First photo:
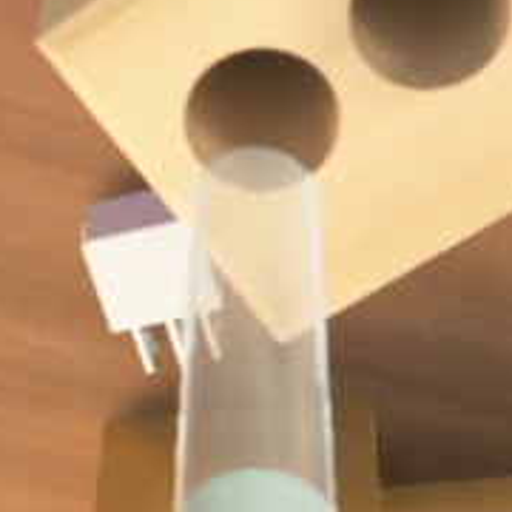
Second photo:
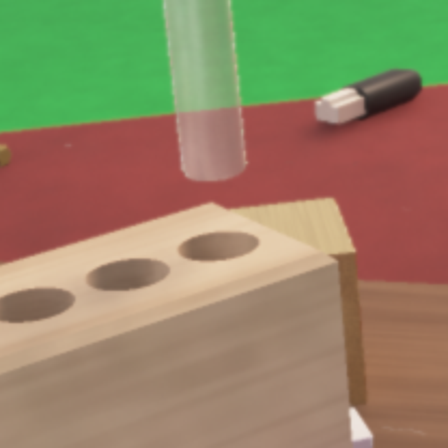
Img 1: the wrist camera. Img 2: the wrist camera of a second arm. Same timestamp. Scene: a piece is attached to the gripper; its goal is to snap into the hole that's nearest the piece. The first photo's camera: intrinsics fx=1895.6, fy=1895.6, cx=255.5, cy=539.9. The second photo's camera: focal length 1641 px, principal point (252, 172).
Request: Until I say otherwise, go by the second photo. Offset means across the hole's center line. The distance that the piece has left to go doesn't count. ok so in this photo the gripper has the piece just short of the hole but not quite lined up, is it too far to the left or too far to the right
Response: too far to the right

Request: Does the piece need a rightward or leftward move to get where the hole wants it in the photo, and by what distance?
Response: Leftward, 1 mm
